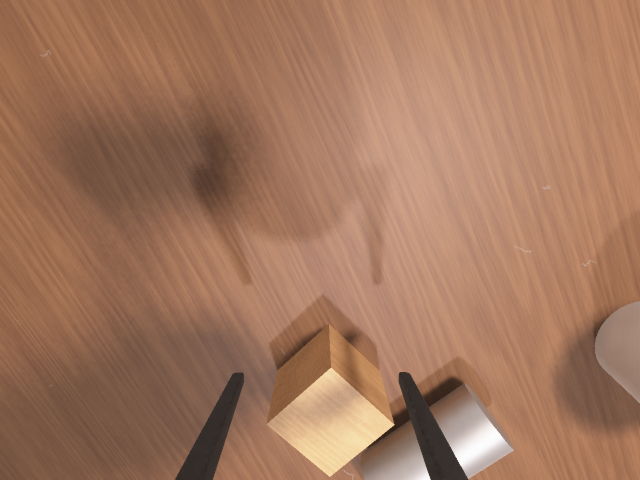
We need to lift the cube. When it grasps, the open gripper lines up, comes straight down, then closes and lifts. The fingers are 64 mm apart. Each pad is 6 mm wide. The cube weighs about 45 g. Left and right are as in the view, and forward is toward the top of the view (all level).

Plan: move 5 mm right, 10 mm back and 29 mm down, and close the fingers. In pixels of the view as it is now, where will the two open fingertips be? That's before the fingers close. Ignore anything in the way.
(266, 359) and (394, 358)

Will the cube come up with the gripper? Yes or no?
No

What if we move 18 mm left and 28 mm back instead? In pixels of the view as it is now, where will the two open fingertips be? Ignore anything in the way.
(204, 433) and (352, 433)

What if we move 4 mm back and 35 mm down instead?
(258, 343) and (383, 343)

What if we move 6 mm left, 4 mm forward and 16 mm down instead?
(238, 348) and (379, 348)

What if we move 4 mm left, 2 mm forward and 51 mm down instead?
(256, 317) and (371, 317)

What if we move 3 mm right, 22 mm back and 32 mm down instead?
(264, 376) and (388, 376)
